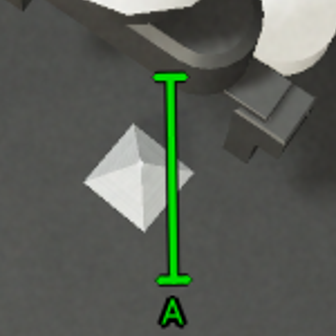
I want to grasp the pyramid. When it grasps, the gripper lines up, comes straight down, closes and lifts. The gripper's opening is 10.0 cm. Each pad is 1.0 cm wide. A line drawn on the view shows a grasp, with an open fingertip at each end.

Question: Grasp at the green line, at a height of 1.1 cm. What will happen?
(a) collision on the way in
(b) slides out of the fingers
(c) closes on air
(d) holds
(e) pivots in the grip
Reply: b
